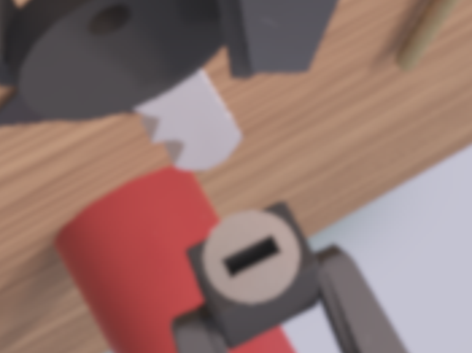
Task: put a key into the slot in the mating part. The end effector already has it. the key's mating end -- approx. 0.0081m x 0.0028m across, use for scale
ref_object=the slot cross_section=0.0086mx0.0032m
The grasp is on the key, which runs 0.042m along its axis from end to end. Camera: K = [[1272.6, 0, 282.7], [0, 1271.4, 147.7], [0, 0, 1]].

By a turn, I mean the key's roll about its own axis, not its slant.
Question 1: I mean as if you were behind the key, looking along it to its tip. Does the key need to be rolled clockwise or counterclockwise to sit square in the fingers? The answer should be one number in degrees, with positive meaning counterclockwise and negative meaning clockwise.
-25.8
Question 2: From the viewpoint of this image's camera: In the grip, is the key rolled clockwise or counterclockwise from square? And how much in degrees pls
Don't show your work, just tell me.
counterclockwise, 25.8°
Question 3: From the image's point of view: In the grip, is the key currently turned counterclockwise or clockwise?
counterclockwise
